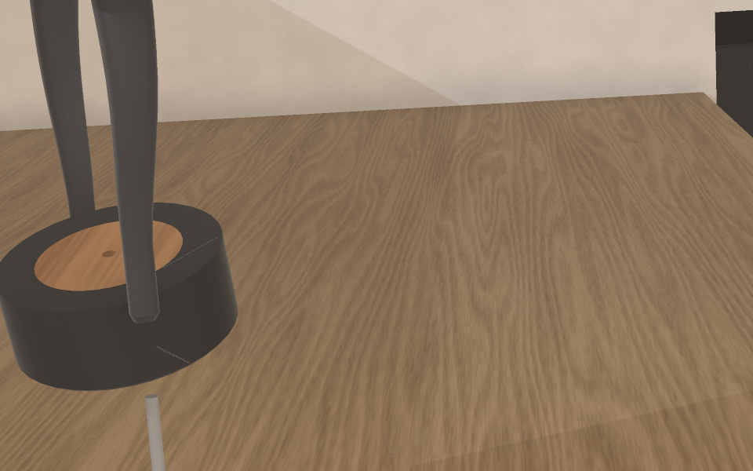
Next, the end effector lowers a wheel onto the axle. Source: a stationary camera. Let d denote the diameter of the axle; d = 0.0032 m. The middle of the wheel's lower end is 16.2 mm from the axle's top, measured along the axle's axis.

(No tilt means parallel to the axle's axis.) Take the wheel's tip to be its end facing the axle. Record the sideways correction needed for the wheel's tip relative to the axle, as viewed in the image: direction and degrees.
Left, 7°
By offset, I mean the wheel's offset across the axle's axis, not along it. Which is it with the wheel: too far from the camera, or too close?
Too far from the camera, 3.5 mm.
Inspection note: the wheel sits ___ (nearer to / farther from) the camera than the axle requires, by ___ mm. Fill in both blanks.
Farther from, 3.5 mm
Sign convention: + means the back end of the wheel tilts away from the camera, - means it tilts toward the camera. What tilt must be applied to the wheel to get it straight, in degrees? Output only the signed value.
+14
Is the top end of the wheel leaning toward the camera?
Yes
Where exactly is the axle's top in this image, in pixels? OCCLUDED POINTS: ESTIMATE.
[151, 396]
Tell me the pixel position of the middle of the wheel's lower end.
[127, 331]
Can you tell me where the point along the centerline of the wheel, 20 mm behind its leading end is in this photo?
[110, 259]
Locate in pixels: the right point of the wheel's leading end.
[237, 307]
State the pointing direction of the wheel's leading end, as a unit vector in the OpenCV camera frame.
[0.14, 0.89, 0.44]
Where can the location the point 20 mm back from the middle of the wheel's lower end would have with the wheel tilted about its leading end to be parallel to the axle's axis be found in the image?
[119, 252]
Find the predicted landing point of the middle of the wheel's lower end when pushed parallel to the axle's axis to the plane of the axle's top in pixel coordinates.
[134, 394]
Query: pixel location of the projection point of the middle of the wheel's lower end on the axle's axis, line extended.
[145, 332]
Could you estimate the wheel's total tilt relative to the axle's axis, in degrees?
15 degrees
